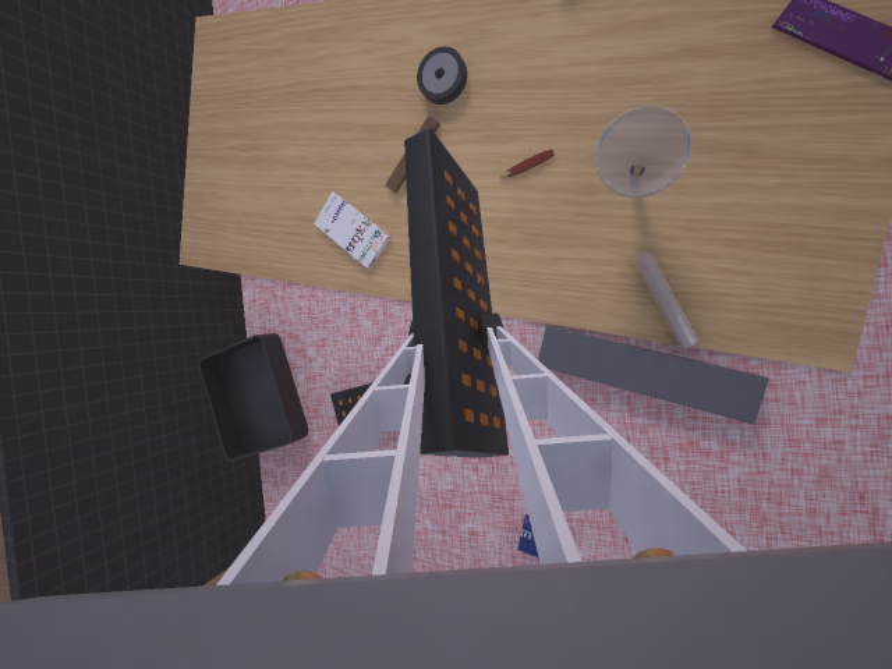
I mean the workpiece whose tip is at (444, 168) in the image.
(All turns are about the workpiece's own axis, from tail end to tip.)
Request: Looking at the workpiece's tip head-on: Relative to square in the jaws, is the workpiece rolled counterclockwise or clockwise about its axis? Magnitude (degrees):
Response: 25° clockwise
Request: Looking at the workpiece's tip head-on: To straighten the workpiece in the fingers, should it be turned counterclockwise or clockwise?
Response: Counterclockwise
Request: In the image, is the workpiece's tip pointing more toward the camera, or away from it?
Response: Away
